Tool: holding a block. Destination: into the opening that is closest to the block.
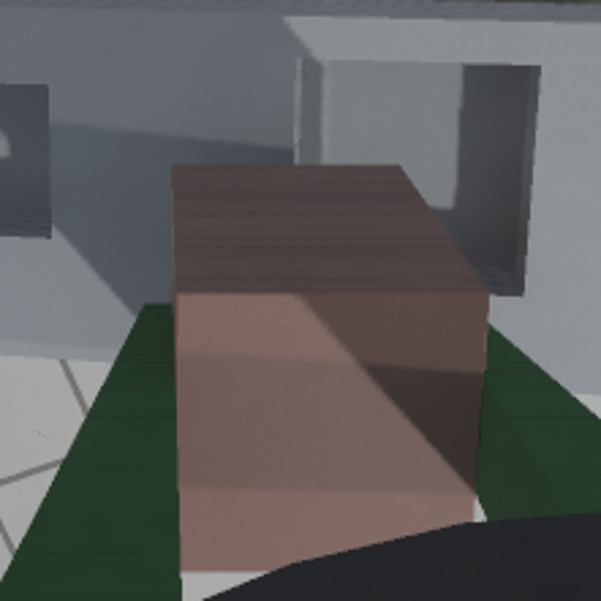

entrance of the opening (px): x=410, y=178
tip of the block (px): x=282, y=272
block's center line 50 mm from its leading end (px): x=323, y=421
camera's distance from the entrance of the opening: 19.4 cm
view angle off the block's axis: 19.8°
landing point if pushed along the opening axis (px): x=284, y=262

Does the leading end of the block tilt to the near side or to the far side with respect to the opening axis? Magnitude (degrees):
near side, 0.3°

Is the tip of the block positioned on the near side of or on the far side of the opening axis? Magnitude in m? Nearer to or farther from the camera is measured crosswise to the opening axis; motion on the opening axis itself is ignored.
far side, 0.015 m

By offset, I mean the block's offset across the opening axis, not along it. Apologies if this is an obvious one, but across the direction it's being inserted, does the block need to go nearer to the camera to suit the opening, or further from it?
nearer

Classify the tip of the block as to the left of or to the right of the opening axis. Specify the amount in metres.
left, 0.017 m

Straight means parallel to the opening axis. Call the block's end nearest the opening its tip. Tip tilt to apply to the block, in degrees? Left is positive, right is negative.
-9.8°

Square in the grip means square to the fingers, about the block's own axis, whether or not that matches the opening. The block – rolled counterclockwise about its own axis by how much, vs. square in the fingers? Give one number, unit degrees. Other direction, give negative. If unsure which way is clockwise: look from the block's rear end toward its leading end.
0.0
